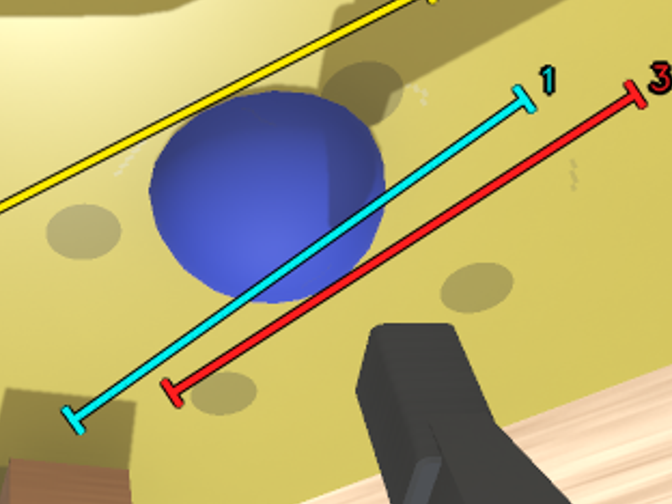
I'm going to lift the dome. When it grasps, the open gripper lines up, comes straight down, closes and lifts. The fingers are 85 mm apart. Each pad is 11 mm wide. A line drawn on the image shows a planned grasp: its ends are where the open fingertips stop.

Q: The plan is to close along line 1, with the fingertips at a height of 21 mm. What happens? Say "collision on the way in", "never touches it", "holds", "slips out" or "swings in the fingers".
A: never touches it
